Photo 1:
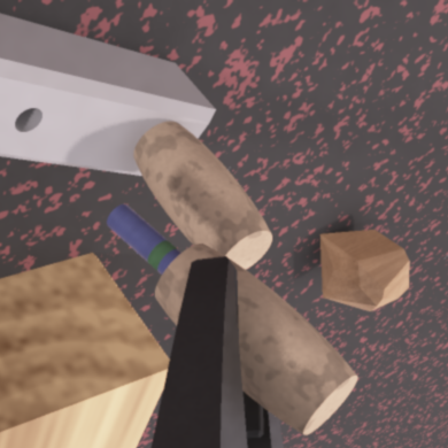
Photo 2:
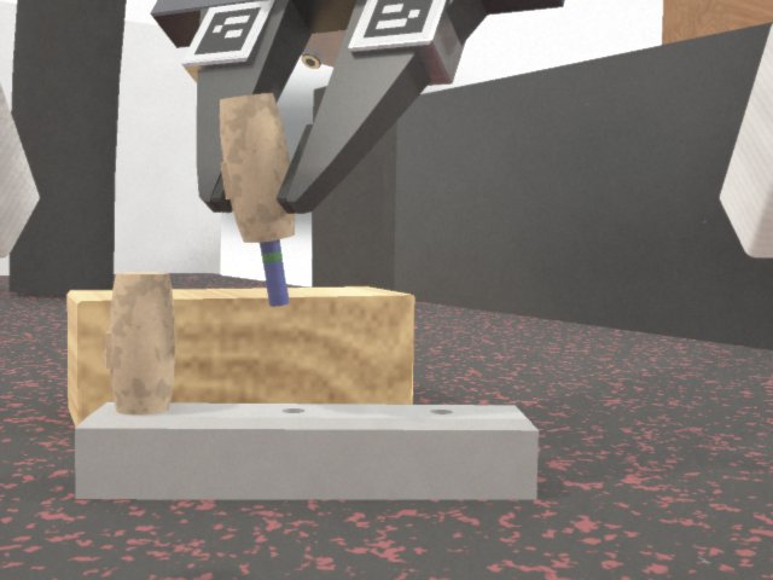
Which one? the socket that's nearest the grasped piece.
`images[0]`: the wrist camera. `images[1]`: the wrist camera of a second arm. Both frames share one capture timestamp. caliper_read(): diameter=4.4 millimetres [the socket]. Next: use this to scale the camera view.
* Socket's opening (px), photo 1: [28, 120]
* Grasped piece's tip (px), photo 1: [117, 215]
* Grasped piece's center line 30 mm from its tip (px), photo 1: [282, 362]
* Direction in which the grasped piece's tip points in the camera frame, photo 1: [-0.68, -0.62, 0.39]
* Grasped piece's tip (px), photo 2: [279, 304]
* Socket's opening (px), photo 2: [293, 410]
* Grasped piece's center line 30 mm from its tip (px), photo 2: [253, 141]
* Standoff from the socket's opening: 20.1 mm
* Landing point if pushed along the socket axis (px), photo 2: [278, 411]
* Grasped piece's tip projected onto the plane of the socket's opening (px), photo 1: [45, 118]

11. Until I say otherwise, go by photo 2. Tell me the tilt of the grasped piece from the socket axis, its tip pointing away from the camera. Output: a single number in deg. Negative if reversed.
6

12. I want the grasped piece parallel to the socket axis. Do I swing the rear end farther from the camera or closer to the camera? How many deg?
Farther, 6 degrees

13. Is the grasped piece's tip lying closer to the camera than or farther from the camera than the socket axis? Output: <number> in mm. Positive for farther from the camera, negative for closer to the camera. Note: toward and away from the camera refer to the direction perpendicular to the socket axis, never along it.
-0.5

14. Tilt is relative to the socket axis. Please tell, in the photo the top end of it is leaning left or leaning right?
left

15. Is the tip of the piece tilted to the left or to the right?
The tip is tilted to the right.

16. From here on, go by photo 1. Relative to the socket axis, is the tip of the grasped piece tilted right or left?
Left
